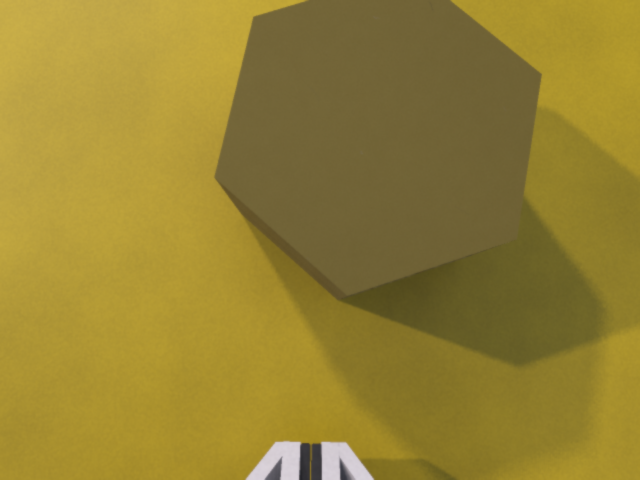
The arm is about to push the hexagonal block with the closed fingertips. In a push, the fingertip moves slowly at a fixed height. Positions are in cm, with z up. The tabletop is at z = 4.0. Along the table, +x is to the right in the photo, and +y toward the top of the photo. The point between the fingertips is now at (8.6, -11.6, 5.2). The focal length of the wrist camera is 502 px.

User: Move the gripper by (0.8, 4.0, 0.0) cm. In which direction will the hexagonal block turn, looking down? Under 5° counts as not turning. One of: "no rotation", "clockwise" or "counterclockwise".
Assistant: no rotation
